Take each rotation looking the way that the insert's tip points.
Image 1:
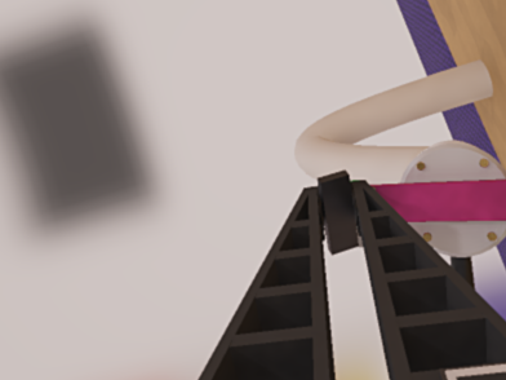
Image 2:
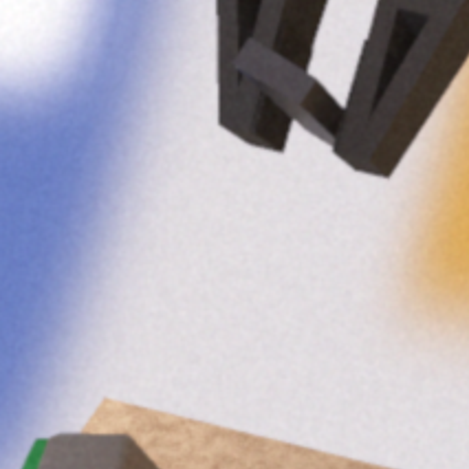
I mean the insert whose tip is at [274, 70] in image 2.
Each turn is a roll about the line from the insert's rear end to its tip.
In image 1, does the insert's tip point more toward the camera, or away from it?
away

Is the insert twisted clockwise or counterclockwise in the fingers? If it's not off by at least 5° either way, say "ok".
counterclockwise

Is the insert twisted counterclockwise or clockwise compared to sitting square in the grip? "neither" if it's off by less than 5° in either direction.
counterclockwise
